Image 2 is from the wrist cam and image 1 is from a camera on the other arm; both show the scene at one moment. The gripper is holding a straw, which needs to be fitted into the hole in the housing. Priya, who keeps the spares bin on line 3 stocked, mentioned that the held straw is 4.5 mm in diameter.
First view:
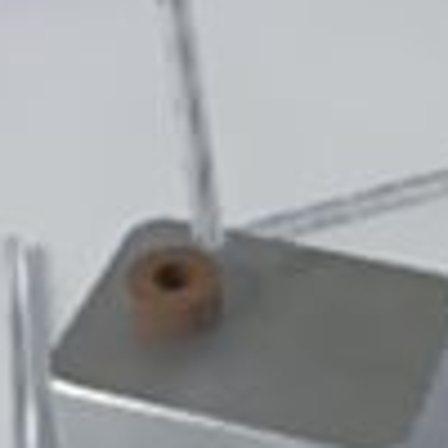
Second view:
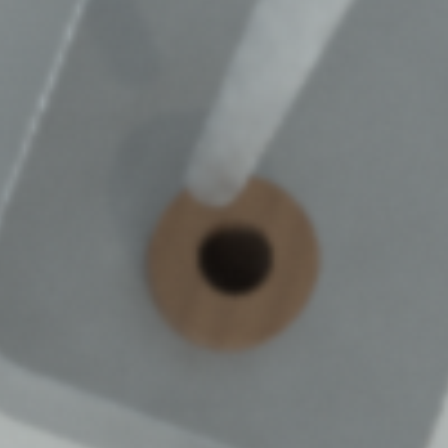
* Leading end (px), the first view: (209, 240)
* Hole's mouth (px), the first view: (173, 276)
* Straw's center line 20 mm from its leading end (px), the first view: (193, 127)
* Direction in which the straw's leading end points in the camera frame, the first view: [0.05, 0.71, 0.70]
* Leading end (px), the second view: (214, 178)
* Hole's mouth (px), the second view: (235, 258)
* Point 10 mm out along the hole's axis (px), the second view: (247, 239)
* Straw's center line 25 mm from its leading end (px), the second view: (238, 130)
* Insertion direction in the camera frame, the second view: [-0.08, 0.06, 0.99]
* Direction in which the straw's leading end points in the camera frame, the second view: [-0.06, 0.02, 1.00]
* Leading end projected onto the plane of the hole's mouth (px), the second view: (209, 188)
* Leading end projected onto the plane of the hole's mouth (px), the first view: (212, 265)

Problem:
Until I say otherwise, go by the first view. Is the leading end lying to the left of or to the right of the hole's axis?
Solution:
Right

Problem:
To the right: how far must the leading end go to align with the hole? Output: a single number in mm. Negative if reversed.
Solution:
-5.8

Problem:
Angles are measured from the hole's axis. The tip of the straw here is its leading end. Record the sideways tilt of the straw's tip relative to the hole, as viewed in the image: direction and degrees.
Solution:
Right, 2°

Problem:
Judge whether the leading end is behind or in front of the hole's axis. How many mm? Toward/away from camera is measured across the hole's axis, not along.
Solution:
Behind, 1.5 mm

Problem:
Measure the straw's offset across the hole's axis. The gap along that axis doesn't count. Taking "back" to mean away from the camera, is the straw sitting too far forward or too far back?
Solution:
too far back

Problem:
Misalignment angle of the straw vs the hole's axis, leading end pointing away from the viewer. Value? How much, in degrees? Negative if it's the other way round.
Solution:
-1

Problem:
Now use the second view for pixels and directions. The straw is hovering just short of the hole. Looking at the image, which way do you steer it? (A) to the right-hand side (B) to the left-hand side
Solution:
A
